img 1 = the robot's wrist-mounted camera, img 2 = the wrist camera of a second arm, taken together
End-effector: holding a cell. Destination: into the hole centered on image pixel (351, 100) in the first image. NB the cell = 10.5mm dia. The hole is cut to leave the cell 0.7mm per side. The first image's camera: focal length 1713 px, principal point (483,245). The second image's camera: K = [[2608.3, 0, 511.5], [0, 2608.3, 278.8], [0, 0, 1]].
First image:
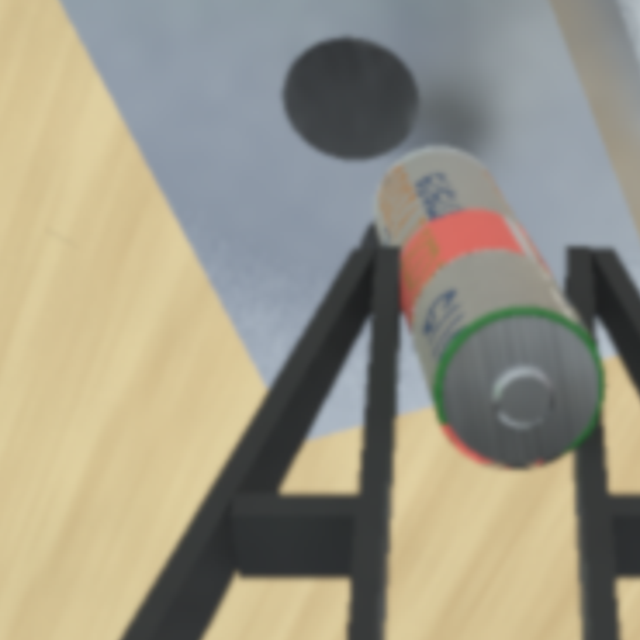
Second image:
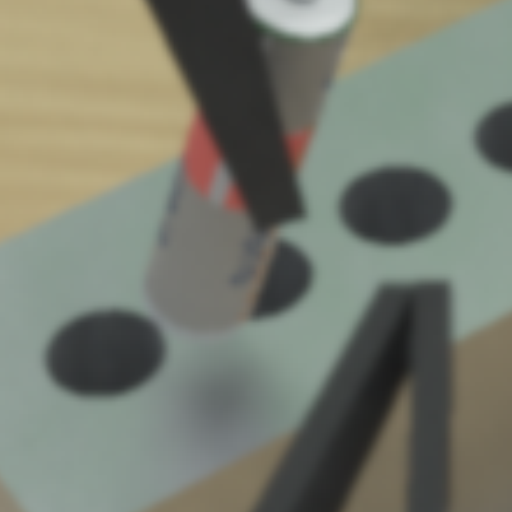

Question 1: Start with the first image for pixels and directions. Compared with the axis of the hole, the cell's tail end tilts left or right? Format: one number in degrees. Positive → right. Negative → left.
8
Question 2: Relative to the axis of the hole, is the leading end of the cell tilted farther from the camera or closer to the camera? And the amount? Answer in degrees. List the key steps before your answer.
Leading end at (436,206)
30 mm back along its center line: (487,318)
If it were straight, that would be at (403,424)
The difference has a component of 106.6 px closer to the camera
At about 12.0 px/mm, that's 106.6 / 12.0 = 8.9 mm
Its tail end leans asin(8.9 / 30) = 17° that way, so its leading end points farther from the camera
So: 17 degrees farther
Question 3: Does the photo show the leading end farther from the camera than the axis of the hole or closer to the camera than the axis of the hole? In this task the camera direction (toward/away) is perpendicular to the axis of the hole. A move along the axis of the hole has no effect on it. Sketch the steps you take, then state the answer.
The first image: leading end at (436,206), hole at (351,100)
The second image: leading end at (196,298), hole at (254,277)
Let g be the gap along the axis, d the offset away from the first image's camera, and s the offset to the right in the first image
s ≈ 8.8 mm
In the first image it looks 6.8 mm out along the axis: 0.46 g + 0.89 d - 0.06 s = 6.8
In the second image it looks -1.3 mm out along the axis: 0.7 g + 0.07 d - 0.71 s = -1.3
Solving: g = 6.6 mm, d = 4.8 mm
So: farther
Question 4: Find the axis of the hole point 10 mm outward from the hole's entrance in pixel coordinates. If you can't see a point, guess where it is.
(336,155)
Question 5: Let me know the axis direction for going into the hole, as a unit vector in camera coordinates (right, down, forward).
[0.05, -0.52, 0.85]
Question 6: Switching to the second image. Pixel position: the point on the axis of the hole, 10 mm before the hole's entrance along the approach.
(244,204)
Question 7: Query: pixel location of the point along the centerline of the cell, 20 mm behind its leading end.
(238,169)
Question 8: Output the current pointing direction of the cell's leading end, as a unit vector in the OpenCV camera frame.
[-0.28, 0.58, 0.77]
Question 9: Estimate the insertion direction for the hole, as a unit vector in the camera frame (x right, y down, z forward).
[0.02, 0.69, 0.72]
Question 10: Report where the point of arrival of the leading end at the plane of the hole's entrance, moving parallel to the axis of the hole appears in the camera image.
(203,345)
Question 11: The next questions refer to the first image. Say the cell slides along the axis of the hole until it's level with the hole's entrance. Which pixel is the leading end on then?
(441,169)
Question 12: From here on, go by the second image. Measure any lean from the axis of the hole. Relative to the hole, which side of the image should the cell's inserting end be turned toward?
Right
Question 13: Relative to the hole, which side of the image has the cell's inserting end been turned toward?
Left
